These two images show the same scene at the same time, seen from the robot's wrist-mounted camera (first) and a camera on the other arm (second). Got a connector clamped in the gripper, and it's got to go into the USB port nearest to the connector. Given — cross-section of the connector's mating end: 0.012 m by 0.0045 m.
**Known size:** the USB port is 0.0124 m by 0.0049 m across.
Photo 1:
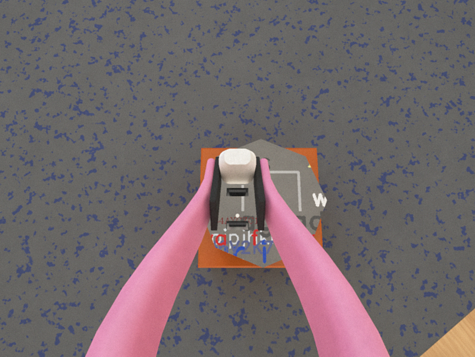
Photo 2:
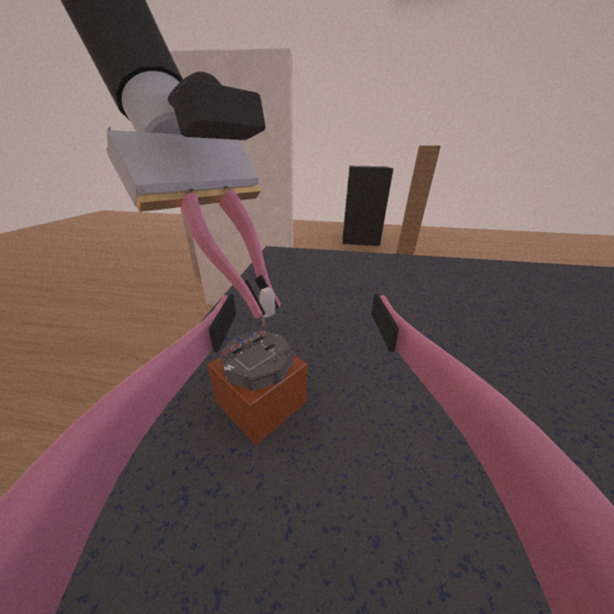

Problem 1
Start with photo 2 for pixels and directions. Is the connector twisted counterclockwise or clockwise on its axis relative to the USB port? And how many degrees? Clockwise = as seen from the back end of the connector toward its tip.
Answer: 0.0°
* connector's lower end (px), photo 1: (237, 180)
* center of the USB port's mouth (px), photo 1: (237, 192)
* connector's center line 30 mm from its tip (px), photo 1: (237, 162)
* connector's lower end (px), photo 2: (268, 324)
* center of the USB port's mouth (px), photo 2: (270, 347)
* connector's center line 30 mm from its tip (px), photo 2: (266, 297)
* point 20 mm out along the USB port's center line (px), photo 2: (269, 331)
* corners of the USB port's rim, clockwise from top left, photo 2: (263, 348), (273, 343), (276, 345), (266, 351)
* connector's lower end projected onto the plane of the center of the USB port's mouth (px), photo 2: (270, 347)
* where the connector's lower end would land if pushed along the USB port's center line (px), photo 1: (237, 192)
